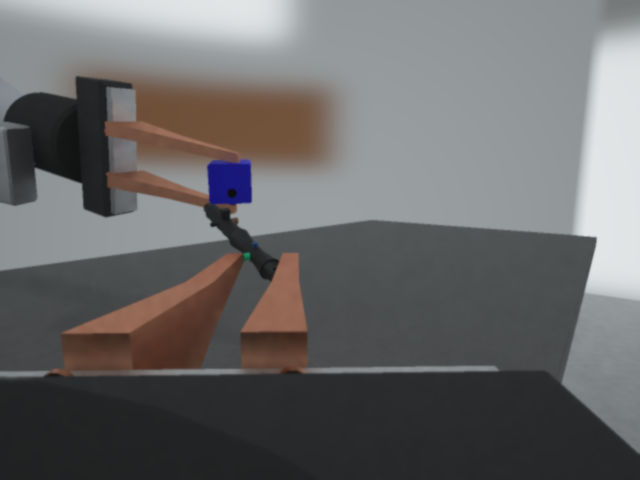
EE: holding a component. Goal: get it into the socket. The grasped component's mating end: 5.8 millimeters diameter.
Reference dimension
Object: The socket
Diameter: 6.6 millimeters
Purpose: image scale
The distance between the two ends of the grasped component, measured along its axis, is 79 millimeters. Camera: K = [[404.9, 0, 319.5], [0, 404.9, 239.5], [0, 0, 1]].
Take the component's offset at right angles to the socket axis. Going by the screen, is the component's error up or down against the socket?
The error is up on the screen.
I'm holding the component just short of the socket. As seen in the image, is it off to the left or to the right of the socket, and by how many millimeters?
To the left, 10.3 mm
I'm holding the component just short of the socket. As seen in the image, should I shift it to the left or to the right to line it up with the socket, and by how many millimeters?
To the right, 10.3 mm
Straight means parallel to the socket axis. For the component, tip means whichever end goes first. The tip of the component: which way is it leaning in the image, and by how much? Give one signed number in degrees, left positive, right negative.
26°
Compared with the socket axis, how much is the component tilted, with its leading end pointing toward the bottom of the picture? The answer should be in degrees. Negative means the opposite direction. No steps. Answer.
-14
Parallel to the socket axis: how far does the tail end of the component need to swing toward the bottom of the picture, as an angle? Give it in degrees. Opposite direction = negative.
-14
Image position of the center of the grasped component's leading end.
[207, 207]
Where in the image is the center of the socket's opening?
[232, 193]
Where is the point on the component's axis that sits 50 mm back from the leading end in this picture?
[251, 250]
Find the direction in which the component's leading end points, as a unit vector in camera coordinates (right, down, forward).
[-0.58, -0.45, 0.68]
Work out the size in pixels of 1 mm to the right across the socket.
1.5
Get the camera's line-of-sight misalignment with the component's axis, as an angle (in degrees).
33°
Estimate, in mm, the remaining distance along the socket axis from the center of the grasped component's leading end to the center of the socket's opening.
Unclear from nearly end-on: about 38 to 67 mm. A look from the side would settle it.
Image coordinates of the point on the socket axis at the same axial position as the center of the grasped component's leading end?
[227, 211]
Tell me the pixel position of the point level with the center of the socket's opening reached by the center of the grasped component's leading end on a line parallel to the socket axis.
[216, 189]
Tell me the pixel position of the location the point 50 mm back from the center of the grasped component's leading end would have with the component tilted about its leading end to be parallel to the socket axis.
[196, 230]
